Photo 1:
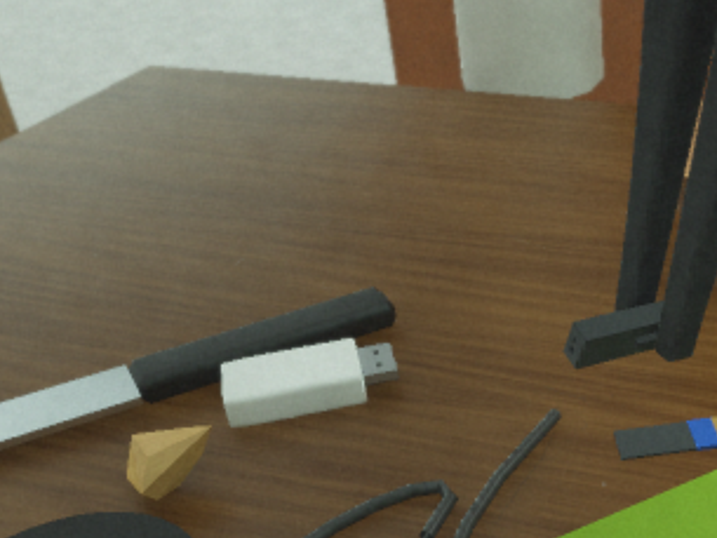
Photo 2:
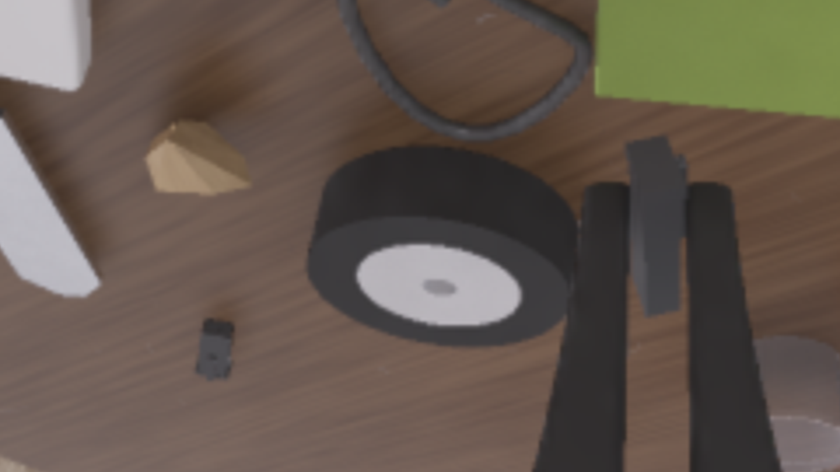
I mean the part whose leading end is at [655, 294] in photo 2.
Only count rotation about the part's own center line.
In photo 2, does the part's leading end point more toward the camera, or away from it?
away

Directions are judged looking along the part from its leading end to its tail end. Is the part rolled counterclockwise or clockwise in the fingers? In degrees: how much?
clockwise, 15 degrees

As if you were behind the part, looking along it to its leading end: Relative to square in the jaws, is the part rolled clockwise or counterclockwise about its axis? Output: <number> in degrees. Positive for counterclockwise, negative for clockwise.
15
